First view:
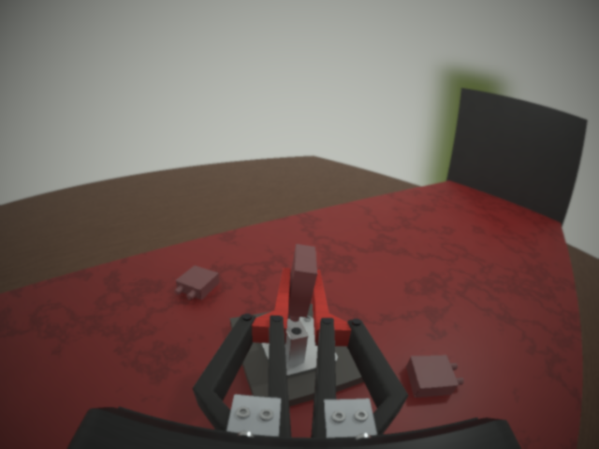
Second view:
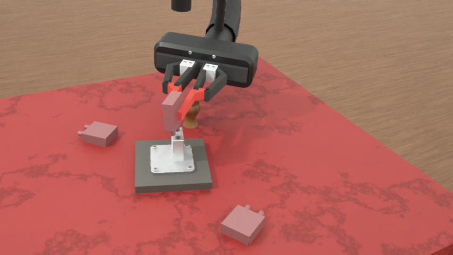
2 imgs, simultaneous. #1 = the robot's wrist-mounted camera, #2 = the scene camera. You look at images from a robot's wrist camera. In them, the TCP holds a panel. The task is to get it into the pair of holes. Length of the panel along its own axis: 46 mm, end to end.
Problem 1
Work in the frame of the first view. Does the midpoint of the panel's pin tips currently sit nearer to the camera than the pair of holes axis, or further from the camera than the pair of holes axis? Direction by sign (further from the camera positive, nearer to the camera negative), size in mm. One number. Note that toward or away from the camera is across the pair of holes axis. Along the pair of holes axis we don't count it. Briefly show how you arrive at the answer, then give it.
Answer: The first view: tip at (294, 311), pair of holes at (292, 323)
The second view: tip at (175, 131), pair of holes at (177, 133)
Let g be the gap along the axis, d the offset away from the first view's camera, and s the offset to the right in the first view
s ≈ 1.1 mm
In the first view it looks 8.6 mm out along the axis: 0.73 g + 0.68 d = 8.6
In the second view it looks 2.9 mm out along the axis: 0.84 g - 0.51 d + 0.19 s = 2.9
Solving: g = 6.6 mm, d = 5.6 mm
Answer: 5.6
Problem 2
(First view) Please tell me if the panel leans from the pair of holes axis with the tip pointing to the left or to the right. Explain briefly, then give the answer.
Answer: Tip at (294, 311)
30 mm back along its center line: (301, 277)
If it were straight, that would be at (297, 277)
The difference has a component of 3.9 px to the right
At about 1.51 px/mm, that's 3.9 / 1.51 = 2.6 mm
Its rear end leans asin(2.6 / 30) = 5° that way, so its tip points to the left
Answer: Left
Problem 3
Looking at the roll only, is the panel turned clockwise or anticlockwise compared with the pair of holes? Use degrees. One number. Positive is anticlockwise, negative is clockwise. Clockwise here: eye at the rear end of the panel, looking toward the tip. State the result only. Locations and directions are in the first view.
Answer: -22
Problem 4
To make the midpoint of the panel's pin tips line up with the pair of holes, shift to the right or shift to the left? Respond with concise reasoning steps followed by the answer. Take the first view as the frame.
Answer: Tip at (294, 311), pair of holes at (292, 323)
Gap along the axis ≈ 6.6 mm
Pushed straight in, it lands at (294, 318)
Its miss has a component of 1.5 px to the right
Scale that way ≈ 1.38 px/mm
Offset = 1.5 / 1.38 = 1.1 mm
Answer: Left
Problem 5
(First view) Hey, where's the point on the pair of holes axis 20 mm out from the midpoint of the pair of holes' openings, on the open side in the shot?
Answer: (294, 301)
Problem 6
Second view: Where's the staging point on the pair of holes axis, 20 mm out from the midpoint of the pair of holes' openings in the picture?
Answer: (177, 119)
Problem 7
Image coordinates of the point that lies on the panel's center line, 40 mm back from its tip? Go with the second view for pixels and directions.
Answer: (172, 102)
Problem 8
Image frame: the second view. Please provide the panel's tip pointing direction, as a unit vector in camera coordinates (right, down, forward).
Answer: [0.02, 0.86, 0.51]
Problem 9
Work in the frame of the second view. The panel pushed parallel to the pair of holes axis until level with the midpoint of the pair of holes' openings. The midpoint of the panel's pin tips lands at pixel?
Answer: (175, 135)
